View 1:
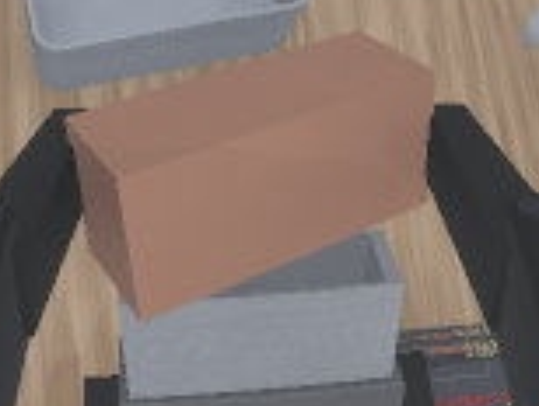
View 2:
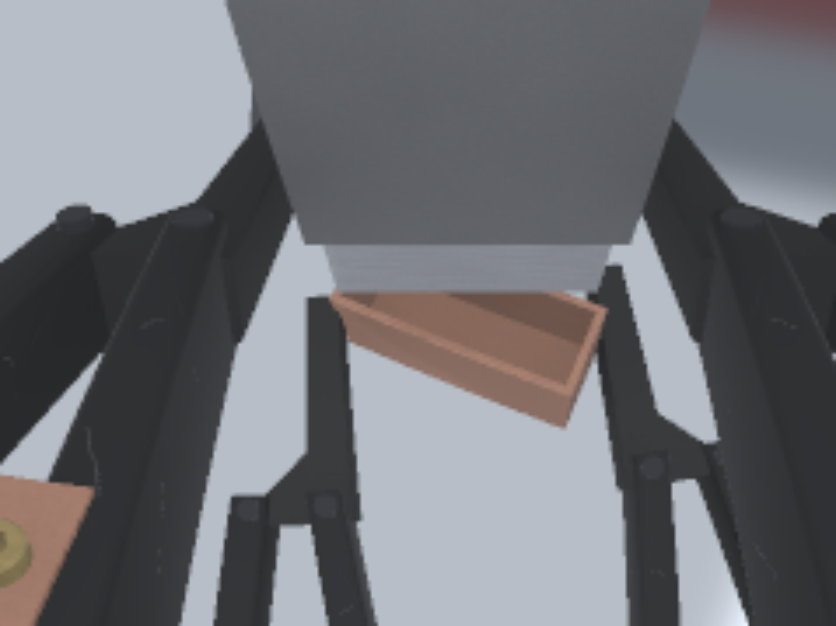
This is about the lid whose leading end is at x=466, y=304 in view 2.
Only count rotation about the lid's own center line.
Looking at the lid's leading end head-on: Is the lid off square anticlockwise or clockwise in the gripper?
clockwise
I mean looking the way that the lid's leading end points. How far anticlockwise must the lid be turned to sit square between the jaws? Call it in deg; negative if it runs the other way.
-31
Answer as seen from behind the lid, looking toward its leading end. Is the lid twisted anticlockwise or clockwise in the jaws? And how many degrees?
31° anticlockwise
